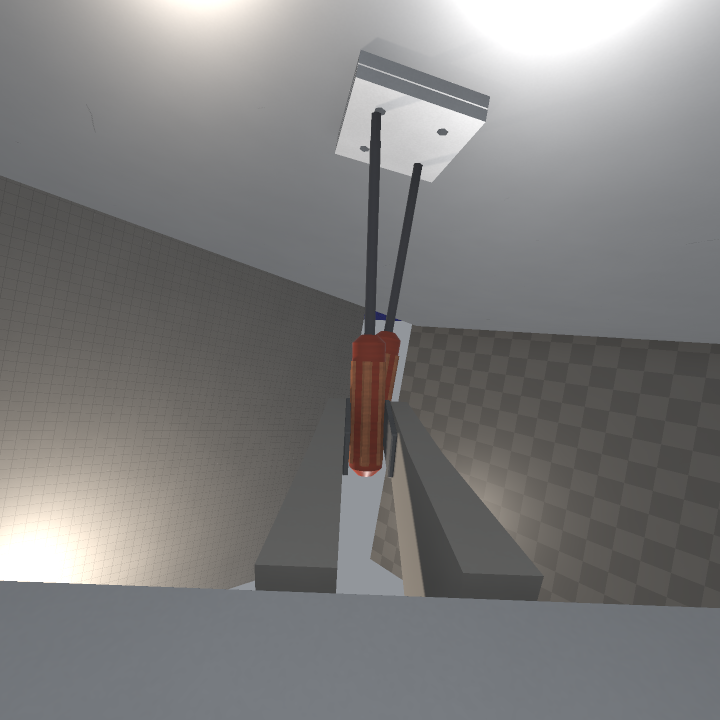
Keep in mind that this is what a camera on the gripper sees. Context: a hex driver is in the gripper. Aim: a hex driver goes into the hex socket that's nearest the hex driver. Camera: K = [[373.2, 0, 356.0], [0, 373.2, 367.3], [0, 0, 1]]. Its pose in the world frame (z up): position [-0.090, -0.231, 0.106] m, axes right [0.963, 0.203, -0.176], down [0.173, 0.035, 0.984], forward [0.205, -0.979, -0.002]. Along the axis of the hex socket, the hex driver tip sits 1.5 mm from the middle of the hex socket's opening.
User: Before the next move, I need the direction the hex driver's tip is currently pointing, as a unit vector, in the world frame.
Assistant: [-0.15, 0.00, -0.99]
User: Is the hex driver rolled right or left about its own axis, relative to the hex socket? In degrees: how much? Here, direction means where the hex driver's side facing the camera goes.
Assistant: Hard to tell from this view: probably between 22° left and 9° right. I'd look again from closer, or from another side.
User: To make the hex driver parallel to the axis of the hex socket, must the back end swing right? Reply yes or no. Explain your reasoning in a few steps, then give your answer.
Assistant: Tip at (376, 114)
50 mm back along its center line: (372, 249)
If it were straight, that would be at (352, 246)
The difference has a component of 19.9 px right
At about 2.67 px/mm, that's 19.9 / 2.67 = 7.5 mm
Its back end leans asin(7.5 / 50) = 9° that way, so its tip points left
Answer: no
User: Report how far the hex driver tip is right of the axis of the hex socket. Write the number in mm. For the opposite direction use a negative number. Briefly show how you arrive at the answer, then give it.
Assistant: Tip at (376, 114), hex socket at (380, 111)
Gap along the axis ≈ 1.5 mm
Pushed straight in, it lands at (376, 110)
Its miss has a component of 3.2 px left
Scale that way ≈ 2.68 px/mm
Offset = 3.2 / 2.68 = 1.2 mm
Answer: -1.2
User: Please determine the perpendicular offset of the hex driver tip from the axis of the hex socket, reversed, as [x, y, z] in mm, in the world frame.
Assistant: [1.2, -0.1, 0.0]
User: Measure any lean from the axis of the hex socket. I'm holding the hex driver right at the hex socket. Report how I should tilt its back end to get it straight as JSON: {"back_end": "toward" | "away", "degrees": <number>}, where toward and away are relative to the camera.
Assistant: {"back_end": "toward", "degrees": 2}
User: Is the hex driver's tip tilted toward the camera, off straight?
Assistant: Yes.
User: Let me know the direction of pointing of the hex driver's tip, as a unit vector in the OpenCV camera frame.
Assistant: [0.03, -1.00, -0.03]
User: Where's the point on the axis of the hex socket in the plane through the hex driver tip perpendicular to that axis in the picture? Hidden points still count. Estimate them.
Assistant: (379, 115)
